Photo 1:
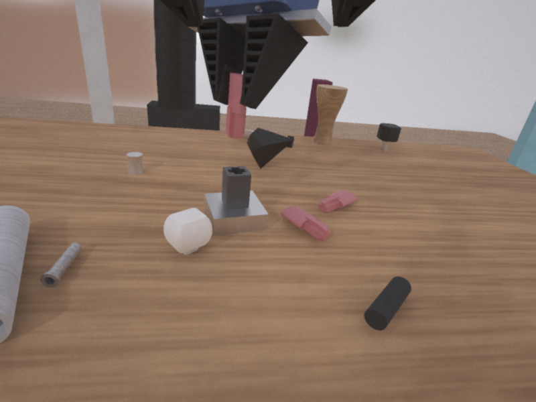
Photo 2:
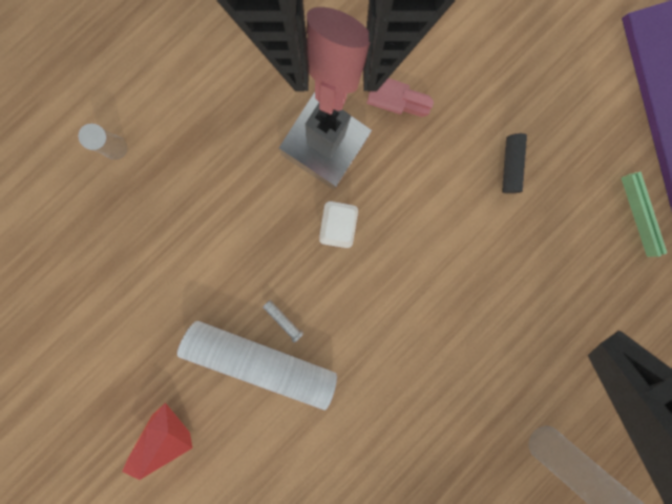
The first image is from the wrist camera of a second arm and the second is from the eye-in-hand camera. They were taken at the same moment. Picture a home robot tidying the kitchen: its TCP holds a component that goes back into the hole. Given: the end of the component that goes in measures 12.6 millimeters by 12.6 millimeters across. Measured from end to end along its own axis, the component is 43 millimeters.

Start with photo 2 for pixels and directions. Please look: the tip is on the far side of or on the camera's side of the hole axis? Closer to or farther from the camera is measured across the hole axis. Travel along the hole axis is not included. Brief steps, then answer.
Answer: Photo 2: tip at (330, 102), hole at (328, 120)
Photo 1: tip at (234, 137), hole at (236, 170)
Let g be the gap along the axis, d the offset away from photo 2's camera, and s the offset to the right in photo 2
s ≈ -0.2 mm
In photo 2 it looks 7.2 mm out along the axis: 0.39 g + 0.92 d = 7.2
In photo 1 it looks 24.5 mm out along the axis: 0.93 g + 0.24 d - 0.28 s = 24.5
Solving: g = 27.2 mm, d = -3.7 mm
=> camera's side
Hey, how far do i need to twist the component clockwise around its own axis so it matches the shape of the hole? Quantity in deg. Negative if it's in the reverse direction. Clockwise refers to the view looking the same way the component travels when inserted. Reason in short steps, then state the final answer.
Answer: Across its tip, its midline runs from (320, 98) to (339, 106)
Matched to the hole, that would run from (321, 96) to (338, 108)
So it's rolled about 11° counterclockwise
=> 11
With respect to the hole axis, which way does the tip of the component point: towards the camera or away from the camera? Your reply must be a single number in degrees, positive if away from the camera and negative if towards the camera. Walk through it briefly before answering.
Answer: If it were straight, the component would be seen about 26° from end-on
It's seen about 28° from end-on
Its upper end leans 28 - 26 = 2° away from the camera, so its tip points towards the camera
=> -2
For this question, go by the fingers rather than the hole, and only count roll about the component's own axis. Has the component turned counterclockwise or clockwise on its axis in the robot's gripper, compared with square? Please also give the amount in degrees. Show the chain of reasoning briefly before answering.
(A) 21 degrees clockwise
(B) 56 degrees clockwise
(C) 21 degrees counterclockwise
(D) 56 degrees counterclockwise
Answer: Across its tip, its midline runs from (320, 98) to (339, 106)
Square in the fingers, that would run from (319, 102) to (340, 103)
So it's rolled about 21° clockwise
=> A
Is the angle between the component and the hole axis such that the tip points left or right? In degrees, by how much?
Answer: 0 degrees
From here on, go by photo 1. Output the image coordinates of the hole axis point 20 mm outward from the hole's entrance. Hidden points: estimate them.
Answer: (238, 146)
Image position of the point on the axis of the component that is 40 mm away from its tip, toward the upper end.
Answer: (238, 79)
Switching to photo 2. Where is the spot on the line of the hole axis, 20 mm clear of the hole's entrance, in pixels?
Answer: (330, 102)
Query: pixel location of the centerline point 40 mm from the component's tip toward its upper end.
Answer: (337, 35)
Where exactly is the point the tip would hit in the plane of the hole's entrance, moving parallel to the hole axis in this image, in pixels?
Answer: (327, 126)
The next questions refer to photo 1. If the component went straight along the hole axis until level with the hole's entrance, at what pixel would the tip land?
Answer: (233, 171)
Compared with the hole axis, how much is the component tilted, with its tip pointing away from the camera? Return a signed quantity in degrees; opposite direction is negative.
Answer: -2
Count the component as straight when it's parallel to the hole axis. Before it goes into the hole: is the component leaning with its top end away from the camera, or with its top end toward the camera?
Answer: away
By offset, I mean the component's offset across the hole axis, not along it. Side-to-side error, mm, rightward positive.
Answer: -3.0 mm
